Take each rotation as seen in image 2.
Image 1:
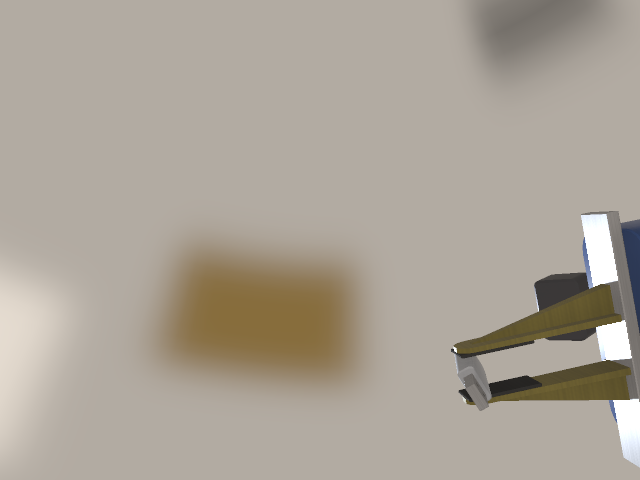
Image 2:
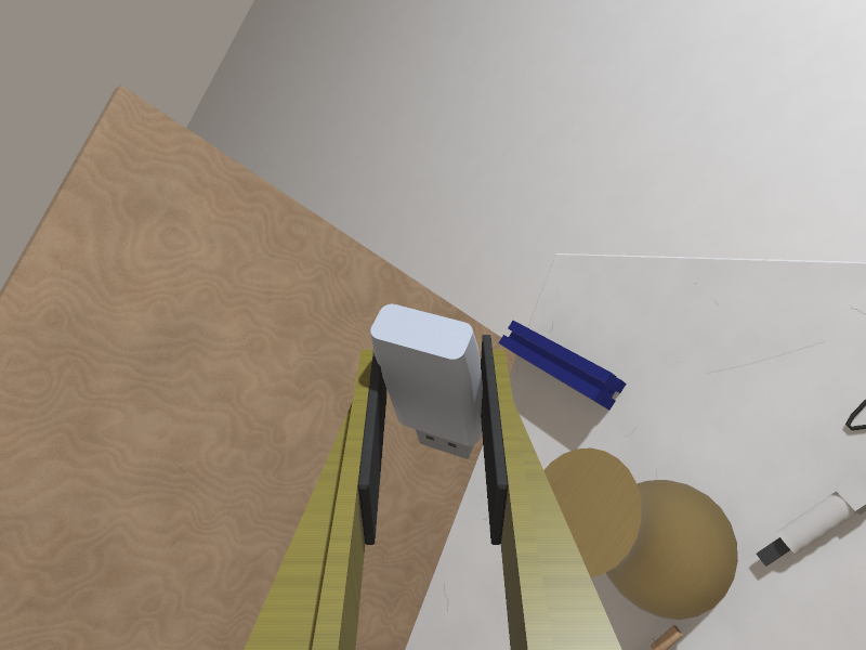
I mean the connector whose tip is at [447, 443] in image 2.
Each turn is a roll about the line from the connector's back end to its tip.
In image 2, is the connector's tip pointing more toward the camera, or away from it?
away

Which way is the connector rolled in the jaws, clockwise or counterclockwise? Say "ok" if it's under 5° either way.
clockwise

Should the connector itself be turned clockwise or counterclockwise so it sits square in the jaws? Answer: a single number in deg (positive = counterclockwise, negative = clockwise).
21.7
